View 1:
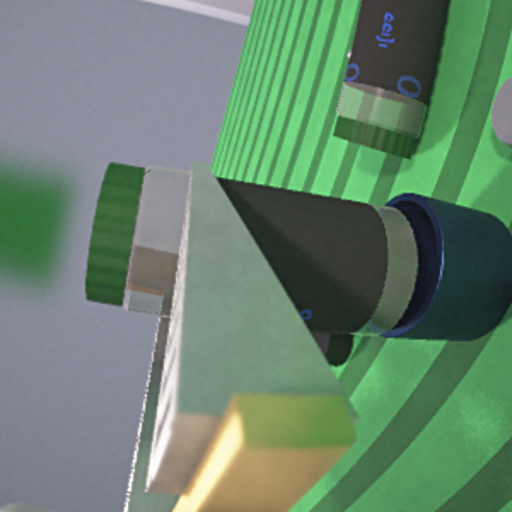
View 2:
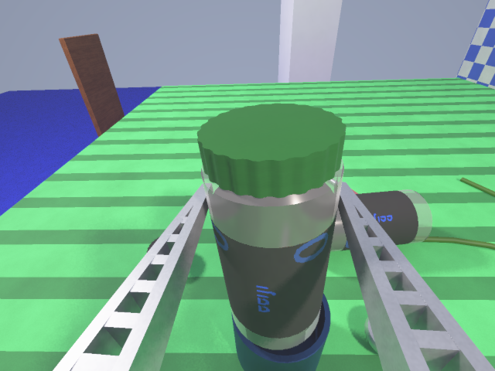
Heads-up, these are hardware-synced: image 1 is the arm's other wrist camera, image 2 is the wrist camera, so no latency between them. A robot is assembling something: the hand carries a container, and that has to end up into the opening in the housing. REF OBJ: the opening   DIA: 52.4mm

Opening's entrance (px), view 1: (394, 264)
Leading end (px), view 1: (382, 271)
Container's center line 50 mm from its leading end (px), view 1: (265, 257)
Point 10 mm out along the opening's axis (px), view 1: (374, 261)
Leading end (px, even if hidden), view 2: (274, 302)
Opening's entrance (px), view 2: (280, 306)
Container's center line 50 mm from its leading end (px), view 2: (272, 245)
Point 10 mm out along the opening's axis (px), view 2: (280, 296)
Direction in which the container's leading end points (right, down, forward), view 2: [0.08, 0.82, 0.57]
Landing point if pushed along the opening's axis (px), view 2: (274, 307)
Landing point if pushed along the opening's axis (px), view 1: (391, 272)
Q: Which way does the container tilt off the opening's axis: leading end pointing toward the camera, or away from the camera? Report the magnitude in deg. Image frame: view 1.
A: Toward, 1°
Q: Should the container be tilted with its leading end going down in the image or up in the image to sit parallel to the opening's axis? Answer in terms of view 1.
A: Down
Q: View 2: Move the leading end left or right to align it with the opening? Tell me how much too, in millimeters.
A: Right, 3 mm
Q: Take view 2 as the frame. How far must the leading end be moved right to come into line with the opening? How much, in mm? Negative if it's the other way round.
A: 3
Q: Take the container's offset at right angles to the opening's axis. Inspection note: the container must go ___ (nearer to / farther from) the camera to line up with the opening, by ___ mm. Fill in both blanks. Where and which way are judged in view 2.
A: Farther from, 1 mm
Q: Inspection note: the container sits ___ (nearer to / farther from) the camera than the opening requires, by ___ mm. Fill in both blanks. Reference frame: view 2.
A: Nearer to, 1 mm
